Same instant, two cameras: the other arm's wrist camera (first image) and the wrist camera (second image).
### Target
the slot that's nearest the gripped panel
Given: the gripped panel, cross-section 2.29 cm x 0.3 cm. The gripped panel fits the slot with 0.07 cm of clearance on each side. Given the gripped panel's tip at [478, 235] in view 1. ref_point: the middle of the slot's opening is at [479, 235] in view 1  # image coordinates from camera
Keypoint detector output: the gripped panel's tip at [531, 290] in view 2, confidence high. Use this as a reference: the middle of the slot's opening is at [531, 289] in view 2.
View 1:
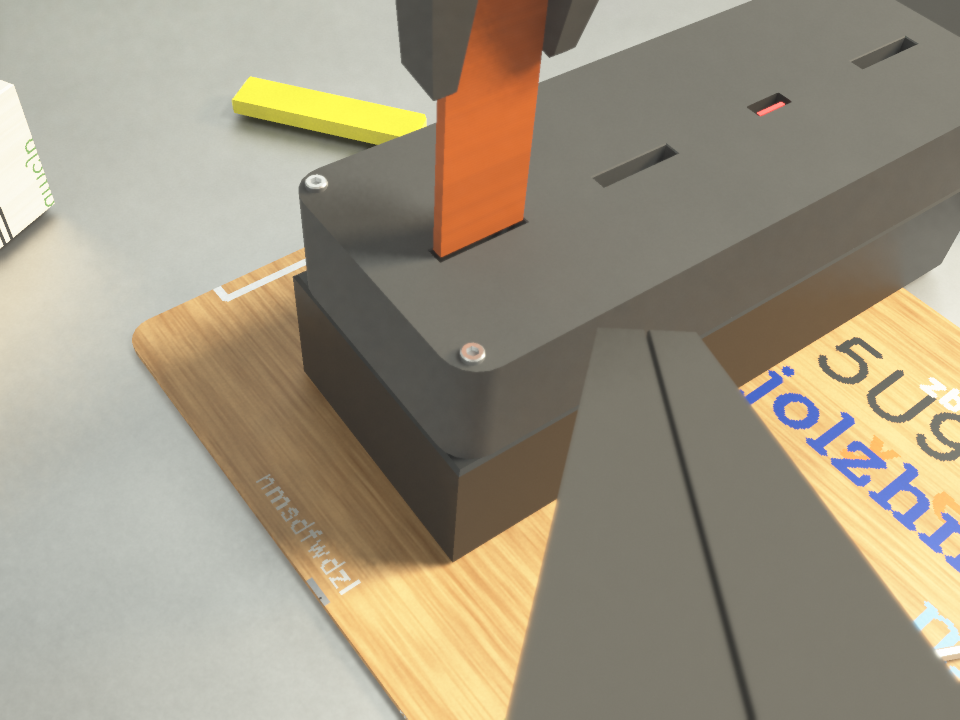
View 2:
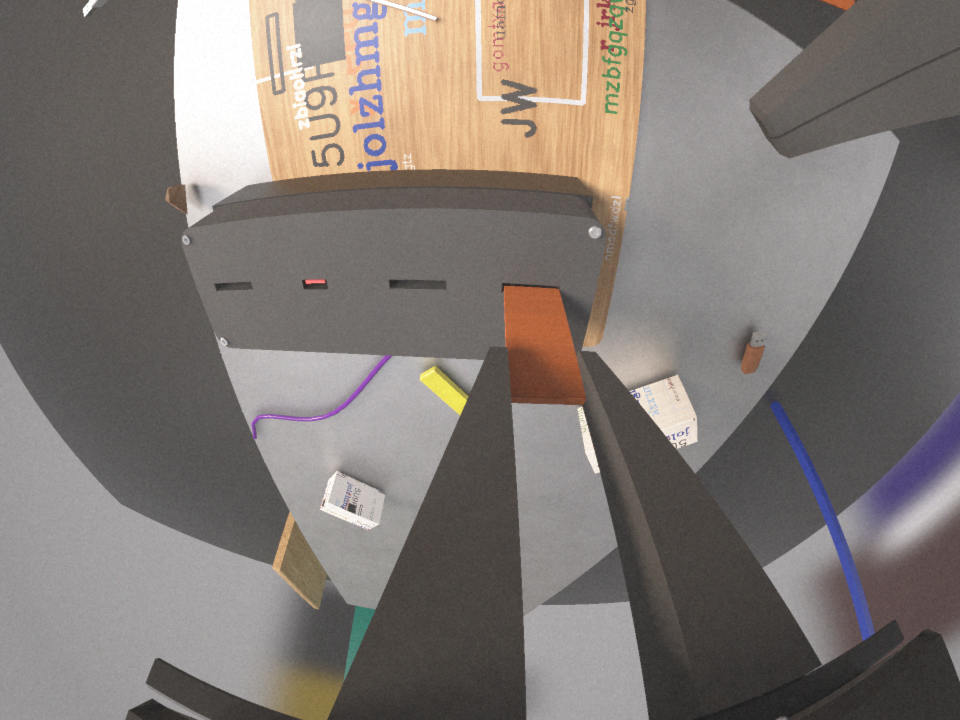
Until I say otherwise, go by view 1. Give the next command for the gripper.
It's lined up and straight, so push it straight in.
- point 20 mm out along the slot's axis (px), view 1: [484, 165]
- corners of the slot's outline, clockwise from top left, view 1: [429, 250], [515, 211], [527, 221], [440, 261]
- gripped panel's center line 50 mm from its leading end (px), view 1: [492, 37]
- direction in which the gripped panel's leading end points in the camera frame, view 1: [-0.05, 0.65, 0.76]
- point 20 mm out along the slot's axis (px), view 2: [535, 316]
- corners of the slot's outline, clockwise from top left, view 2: [502, 283], [560, 287], [559, 295], [501, 292]
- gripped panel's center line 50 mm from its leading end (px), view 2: [543, 371]
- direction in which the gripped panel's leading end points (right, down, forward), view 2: [0.03, -0.65, 0.76]
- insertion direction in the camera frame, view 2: [0.04, -0.65, 0.76]
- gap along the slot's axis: 0.2 mm
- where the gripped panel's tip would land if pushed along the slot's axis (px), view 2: [531, 289]
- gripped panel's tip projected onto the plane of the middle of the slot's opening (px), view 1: [478, 235]
